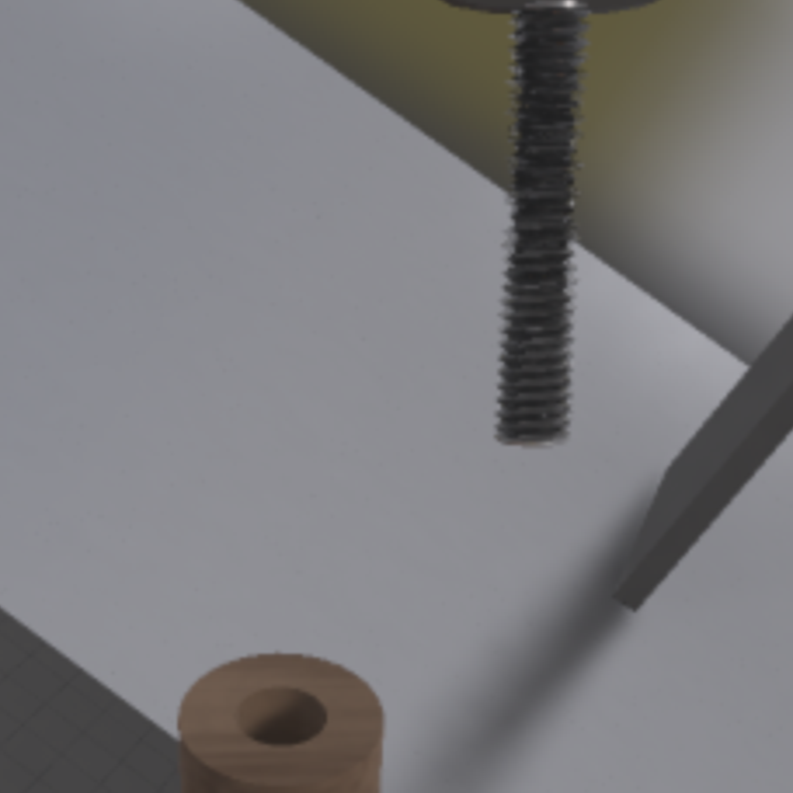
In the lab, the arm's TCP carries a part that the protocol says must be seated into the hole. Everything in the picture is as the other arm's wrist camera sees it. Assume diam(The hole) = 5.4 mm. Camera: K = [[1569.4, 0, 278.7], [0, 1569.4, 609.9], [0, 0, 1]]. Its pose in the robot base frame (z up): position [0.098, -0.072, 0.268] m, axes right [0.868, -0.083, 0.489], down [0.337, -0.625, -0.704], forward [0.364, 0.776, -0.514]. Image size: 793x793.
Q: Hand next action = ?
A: Swing the part's rear end 3 degrees right and 21 degrees towards the camera, pivoting on its tip. Move the part 14.1 mm left and 19.2 mm towards the camera. Then guide it straight in.

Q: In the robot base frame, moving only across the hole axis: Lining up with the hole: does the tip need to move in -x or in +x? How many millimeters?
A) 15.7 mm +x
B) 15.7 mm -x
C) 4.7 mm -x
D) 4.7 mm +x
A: B

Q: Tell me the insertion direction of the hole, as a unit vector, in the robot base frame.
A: [0.48, -0.05, -0.88]

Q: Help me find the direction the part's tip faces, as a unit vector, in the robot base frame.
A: [0.42, -0.40, -0.81]

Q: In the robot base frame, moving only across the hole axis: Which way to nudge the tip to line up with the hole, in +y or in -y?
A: -y

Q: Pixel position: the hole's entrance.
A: (281, 715)

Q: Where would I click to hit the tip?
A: (532, 440)

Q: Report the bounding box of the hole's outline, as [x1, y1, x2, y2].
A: [235, 687, 327, 746]

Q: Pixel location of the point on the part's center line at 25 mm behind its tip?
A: (549, 27)

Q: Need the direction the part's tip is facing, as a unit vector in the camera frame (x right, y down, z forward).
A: [0.00, 0.96, 0.26]

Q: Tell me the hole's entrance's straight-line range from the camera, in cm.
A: 9.2 cm

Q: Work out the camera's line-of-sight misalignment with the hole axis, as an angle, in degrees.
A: 50 degrees

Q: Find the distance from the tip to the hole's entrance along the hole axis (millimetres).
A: 8.5 mm

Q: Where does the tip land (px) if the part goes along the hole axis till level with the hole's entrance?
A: (519, 550)

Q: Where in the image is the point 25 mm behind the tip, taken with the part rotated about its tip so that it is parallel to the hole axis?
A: (578, 44)

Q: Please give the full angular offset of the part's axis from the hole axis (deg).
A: 21 degrees
